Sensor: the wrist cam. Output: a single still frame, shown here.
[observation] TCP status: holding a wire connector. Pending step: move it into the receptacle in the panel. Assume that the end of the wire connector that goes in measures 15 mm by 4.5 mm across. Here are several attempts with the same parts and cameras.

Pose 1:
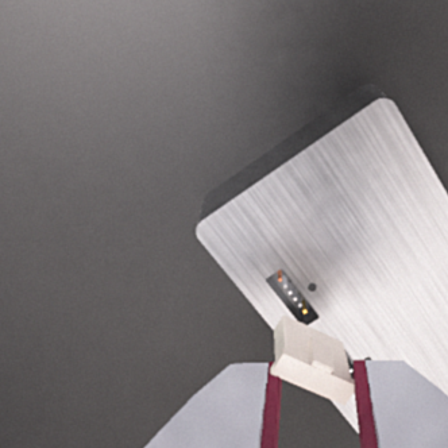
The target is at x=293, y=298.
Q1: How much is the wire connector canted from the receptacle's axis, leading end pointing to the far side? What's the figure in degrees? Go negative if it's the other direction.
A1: 0.0
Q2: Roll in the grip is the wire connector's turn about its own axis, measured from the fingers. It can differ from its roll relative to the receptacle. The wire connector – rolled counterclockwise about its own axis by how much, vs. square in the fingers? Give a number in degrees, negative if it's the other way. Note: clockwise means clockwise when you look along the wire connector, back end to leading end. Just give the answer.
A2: -30.8
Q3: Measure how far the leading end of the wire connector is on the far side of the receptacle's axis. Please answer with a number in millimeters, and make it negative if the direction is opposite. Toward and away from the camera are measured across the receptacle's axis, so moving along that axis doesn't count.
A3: +4

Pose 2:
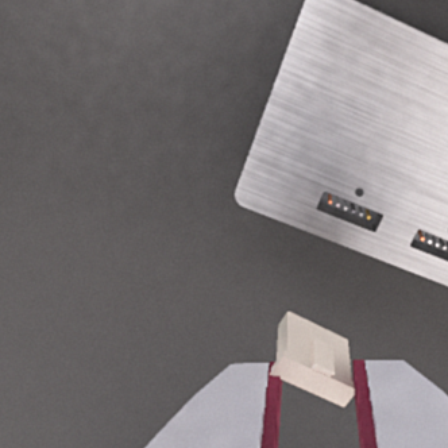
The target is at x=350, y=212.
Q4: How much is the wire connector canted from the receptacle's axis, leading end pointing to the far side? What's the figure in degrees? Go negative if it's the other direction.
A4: -4.1
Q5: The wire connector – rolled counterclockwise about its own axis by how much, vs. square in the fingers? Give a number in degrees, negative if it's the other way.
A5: -31.7
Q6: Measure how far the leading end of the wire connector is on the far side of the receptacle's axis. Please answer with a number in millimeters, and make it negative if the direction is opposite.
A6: +18

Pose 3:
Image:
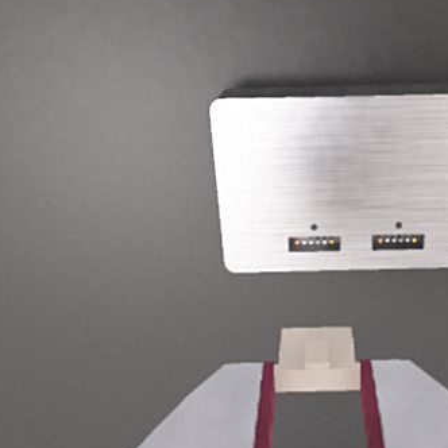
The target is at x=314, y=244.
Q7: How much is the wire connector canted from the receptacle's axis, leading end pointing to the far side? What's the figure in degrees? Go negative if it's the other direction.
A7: 0.0
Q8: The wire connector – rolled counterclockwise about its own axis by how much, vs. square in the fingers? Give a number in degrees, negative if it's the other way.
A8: 0.0
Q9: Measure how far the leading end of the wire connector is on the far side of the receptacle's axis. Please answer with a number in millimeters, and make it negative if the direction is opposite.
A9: 0

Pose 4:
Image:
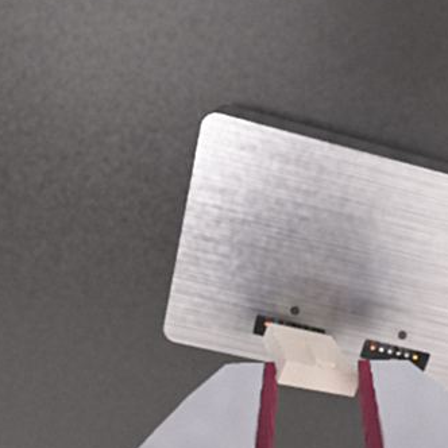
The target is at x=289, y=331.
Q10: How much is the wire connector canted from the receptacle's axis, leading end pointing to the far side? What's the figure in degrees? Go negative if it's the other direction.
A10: -3.6
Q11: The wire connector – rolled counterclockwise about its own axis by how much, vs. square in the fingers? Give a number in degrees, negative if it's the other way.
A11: -22.7
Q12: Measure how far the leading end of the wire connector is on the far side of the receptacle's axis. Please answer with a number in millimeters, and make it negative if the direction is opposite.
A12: +1

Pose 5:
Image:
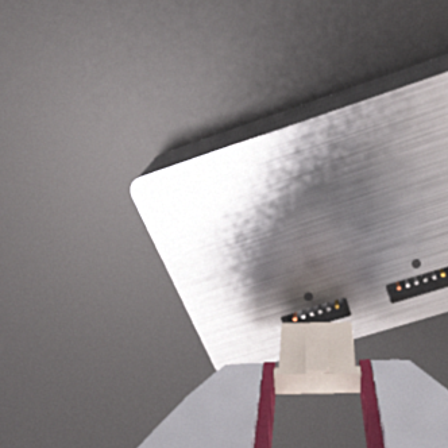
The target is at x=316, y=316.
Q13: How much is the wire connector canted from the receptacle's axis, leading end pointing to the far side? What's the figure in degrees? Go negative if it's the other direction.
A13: -7.8
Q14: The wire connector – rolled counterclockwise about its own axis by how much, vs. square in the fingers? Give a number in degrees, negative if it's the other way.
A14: 0.0
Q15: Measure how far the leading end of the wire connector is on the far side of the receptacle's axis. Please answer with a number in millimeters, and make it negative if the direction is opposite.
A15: 0

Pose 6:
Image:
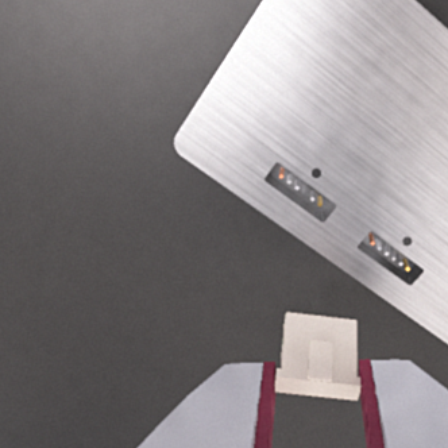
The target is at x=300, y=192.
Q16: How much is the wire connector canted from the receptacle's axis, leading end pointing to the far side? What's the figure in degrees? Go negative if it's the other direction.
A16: -20.5
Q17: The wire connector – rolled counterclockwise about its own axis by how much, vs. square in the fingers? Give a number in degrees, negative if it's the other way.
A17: -8.2
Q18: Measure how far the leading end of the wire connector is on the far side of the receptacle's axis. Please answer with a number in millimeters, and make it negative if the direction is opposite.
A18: +25
